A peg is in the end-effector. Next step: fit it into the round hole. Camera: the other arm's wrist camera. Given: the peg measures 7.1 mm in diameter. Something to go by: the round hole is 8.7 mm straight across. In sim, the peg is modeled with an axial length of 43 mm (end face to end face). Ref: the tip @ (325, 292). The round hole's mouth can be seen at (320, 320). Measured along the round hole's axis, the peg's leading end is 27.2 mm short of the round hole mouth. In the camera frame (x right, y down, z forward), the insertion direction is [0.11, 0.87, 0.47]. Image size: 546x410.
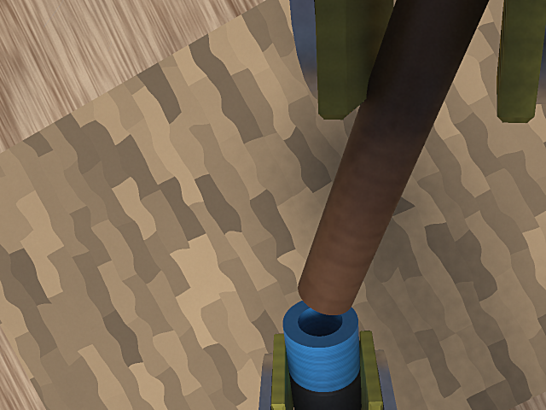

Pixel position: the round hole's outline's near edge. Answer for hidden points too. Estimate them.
(321, 336)
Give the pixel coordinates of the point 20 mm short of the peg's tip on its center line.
(378, 158)
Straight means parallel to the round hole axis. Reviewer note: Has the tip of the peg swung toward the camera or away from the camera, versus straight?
The tip has swung 8.1° away from the camera.
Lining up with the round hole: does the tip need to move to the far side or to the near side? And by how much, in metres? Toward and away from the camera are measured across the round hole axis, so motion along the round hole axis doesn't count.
0.0263 m to the far side
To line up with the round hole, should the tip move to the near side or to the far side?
Far side
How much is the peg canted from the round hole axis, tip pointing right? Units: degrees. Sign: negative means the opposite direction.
-18.8
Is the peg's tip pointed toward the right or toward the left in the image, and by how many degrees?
Toward the left, 18.8°
